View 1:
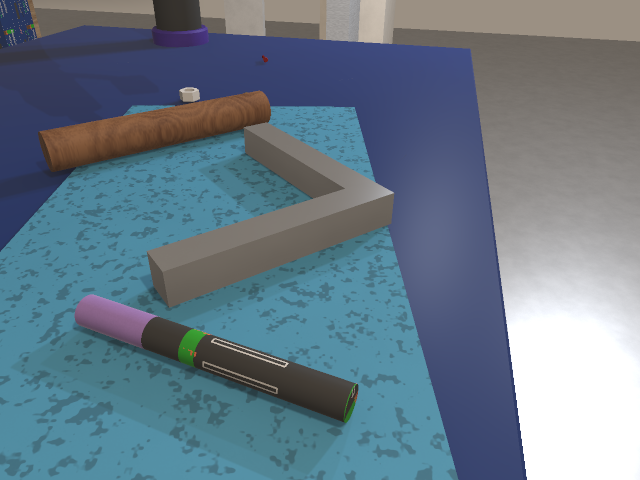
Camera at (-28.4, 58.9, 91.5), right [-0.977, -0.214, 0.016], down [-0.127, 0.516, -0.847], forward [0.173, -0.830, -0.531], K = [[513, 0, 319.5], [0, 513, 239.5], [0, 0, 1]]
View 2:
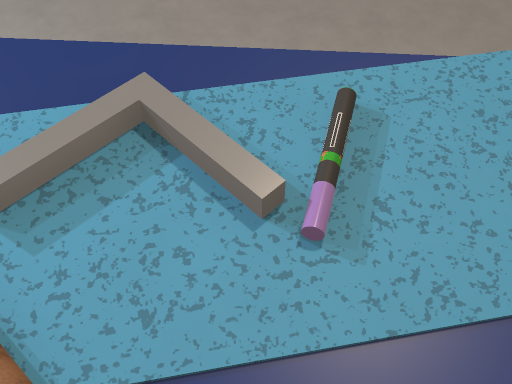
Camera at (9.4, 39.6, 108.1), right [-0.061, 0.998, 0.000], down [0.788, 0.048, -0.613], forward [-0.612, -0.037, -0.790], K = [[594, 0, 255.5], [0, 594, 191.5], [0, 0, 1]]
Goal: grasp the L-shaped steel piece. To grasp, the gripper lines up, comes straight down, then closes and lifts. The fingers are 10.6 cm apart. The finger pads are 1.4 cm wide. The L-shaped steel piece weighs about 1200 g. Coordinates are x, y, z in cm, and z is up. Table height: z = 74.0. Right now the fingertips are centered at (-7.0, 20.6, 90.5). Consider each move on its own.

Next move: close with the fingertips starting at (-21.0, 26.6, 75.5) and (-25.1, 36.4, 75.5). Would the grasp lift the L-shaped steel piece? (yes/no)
no

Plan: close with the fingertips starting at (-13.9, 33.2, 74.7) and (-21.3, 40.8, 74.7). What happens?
It swings in the fingers, since they grip too far from its center of mass.
